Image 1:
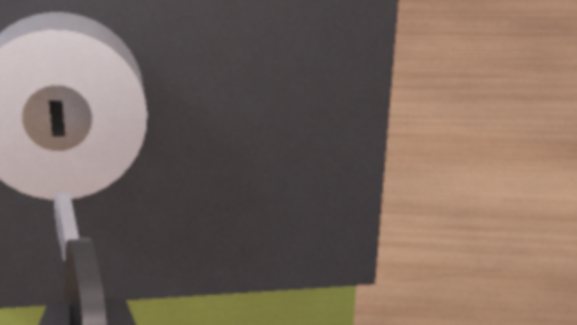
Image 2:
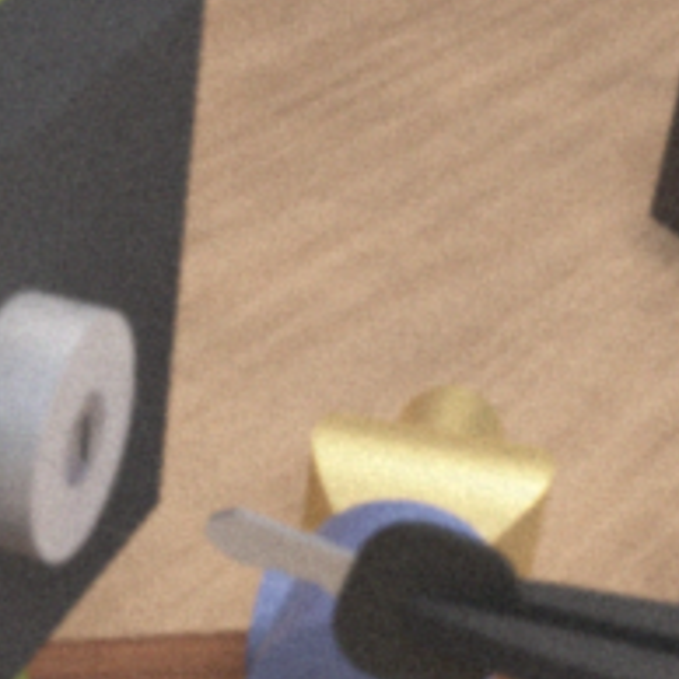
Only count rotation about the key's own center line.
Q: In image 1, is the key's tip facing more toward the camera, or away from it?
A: Away
